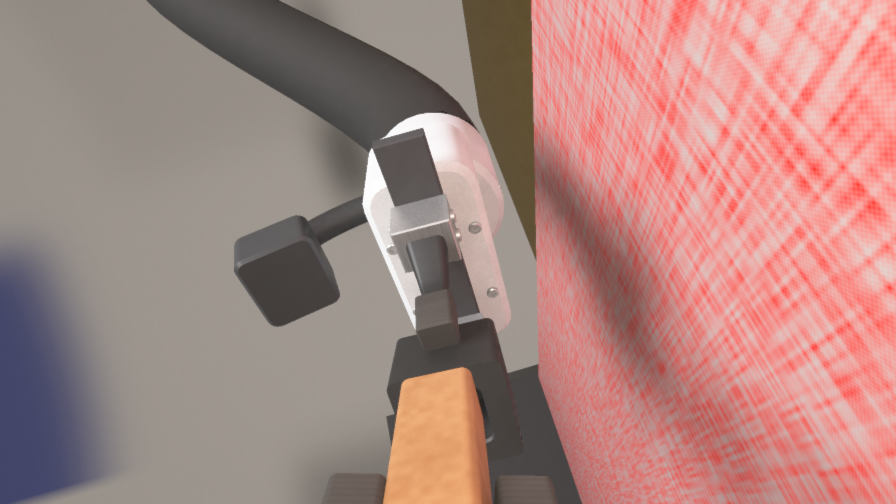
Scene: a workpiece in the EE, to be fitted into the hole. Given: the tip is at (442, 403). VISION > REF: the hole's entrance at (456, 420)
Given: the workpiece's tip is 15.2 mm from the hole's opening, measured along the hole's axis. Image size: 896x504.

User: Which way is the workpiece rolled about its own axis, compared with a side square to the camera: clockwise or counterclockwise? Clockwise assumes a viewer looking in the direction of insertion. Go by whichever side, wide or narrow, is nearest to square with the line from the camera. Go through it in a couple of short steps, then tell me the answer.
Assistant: Across its tip, its midline runs from (408, 410) to (477, 396)
Square to the camera, that would run from (407, 403) to (478, 404)
So it's rolled about 15° counterclockwise
Answer: counterclockwise
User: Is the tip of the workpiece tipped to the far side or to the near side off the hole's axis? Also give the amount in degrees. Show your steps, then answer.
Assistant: If it were straight, the workpiece would be seen about 36° from end-on
It's seen about 35° from end-on
Its back end leans 36 - 35 = 1° to the near side, so its tip points to the far side
Answer: far side, 1°
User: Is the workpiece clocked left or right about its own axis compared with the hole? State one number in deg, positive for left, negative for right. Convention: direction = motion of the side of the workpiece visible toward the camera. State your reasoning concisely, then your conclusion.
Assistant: Across its tip, its midline runs from (408, 410) to (477, 396)
Matched to the hole, that would run from (408, 411) to (477, 395)
So it's rolled about 1° right
Answer: -1
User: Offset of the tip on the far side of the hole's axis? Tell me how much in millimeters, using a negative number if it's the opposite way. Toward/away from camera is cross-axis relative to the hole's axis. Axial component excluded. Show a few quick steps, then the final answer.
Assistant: Tip at (442, 403), hole at (456, 420)
Gap along the axis ≈ 15.2 mm
Pushed straight in, it lands at (443, 368)
Its miss has a component of 52.5 px to the near side
Scale that way ≈ 3.16 px/mm
Offset = 52.5 / 3.16 = 16.6 mm
Answer: -16.6
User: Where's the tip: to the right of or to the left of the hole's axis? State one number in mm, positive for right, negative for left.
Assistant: -3.6
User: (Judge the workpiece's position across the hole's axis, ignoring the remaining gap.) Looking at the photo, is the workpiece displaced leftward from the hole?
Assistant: Yes
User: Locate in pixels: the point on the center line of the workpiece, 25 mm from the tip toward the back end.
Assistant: (441, 484)
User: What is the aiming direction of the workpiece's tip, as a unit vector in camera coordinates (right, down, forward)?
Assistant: [0.00, -0.30, 0.95]
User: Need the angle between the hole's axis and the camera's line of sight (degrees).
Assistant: 38°
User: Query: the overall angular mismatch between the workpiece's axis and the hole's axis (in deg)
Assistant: 1°
